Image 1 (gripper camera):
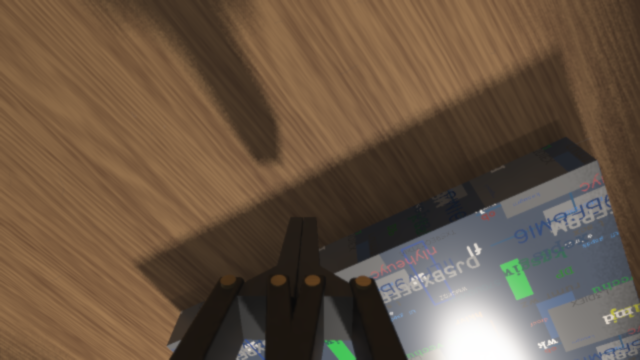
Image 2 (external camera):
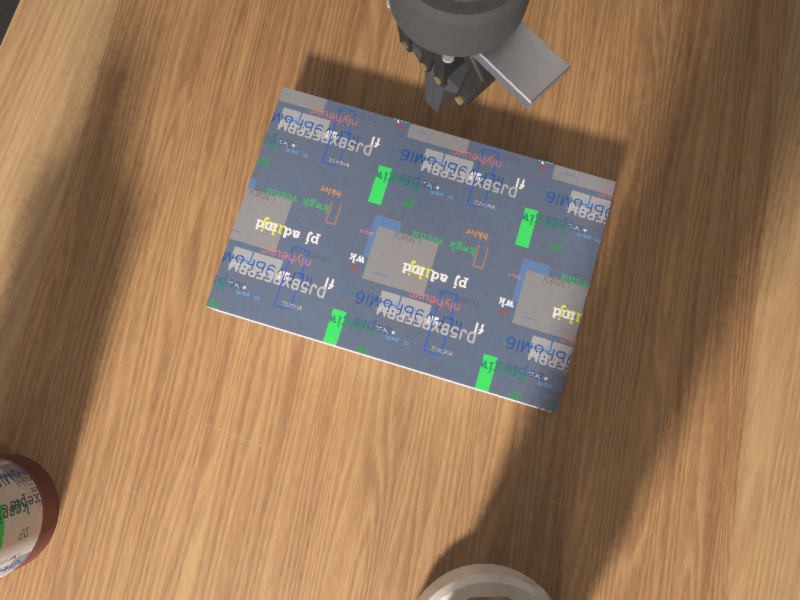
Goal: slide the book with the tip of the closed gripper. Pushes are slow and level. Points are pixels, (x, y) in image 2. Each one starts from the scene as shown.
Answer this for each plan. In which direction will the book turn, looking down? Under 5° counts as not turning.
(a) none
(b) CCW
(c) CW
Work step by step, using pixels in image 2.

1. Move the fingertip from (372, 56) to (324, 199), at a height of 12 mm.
Center of mass: (413, 247)
Looking along the push, its line passes 56 mm right of the center of mass.
Pushing on the right turns it counterclockwise.
Answer: b

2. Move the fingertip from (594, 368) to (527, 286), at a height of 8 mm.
Center of mass: (413, 247)
Looking along the push, its line passes 38 mm right of the center of mass.
Pushing on the right turns it counterclockwise.
Answer: b
